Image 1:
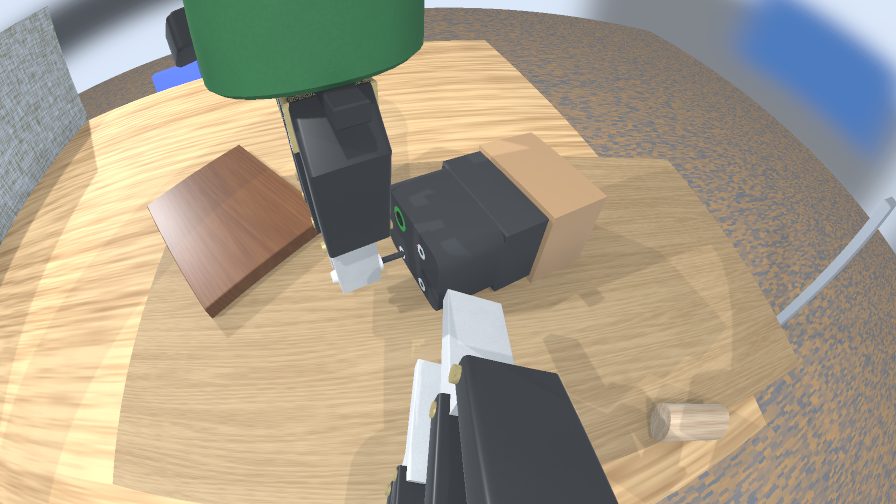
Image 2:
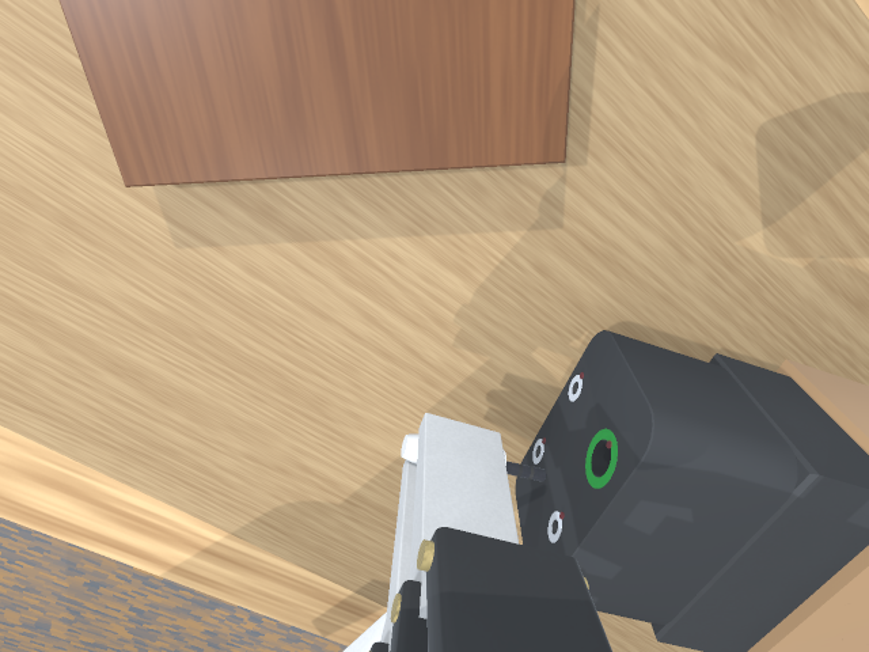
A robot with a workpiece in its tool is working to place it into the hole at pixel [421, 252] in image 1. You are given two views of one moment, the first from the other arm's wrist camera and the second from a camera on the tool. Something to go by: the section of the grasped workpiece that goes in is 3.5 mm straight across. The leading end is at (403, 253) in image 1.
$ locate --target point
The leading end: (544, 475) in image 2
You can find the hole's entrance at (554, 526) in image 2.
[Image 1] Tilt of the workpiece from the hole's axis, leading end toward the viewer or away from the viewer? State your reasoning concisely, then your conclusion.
If it were straight, the workpiece would be seen about 77° from end-on
It's seen about 74° from end-on
Its back end leans 77 - 74 = 3° toward the viewer, so its leading end points away from the viewer
=> Away
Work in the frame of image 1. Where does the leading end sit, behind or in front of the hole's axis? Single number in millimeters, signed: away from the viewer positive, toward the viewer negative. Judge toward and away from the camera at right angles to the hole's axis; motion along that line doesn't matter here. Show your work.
Image 1: leading end at (403, 253), hole at (421, 252)
Image 2: leading end at (544, 475), hole at (554, 526)
Let g be the gap along the axis, d the offset away from image 1's camera, and s the offset downward in image 1
s ≈ -2.7 mm
In image 1 it looks 9.3 mm out along the axis: 0.96 g + 0.28 d = 9.3
In image 2 it looks -12.8 mm across the axis (down is positive): -0.99 d + 0.11 s = -12.8
Solving: g = 6.0 mm, d = 12.6 mm
=> 12.6
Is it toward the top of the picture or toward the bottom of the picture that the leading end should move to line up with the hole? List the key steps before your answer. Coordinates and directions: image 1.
Leading end at (403, 253), hole at (421, 252)
Gap along the axis ≈ 6.0 mm
Pushed straight in, it lands at (413, 249)
Its miss has a component of 5.0 px toward the top of the picture
Scale that way ≈ 1.85 px/mm
Offset = 5.0 / 1.85 = 2.7 mm
=> Down
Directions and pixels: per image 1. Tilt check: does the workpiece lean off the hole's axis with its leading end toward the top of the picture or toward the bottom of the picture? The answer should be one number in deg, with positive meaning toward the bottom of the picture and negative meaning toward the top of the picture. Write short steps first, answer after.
Leading end at (403, 253)
30 mm back along its center line: (352, 270)
If it were straight, that would be at (353, 273)
The difference has a component of 2.1 px toward the top of the picture
At about 1.88 px/mm, that's 2.1 / 1.88 = 1.1 mm
Its back end leans asin(1.1 / 30) = 2° that way, so its leading end points toward the bottom of the picture
=> 2
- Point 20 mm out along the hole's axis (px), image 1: (386, 265)
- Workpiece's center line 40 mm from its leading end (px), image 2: (410, 447)
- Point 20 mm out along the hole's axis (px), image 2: (488, 510)
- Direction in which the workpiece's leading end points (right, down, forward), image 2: [0.94, 0.25, 0.21]
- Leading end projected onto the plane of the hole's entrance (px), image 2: (564, 480)
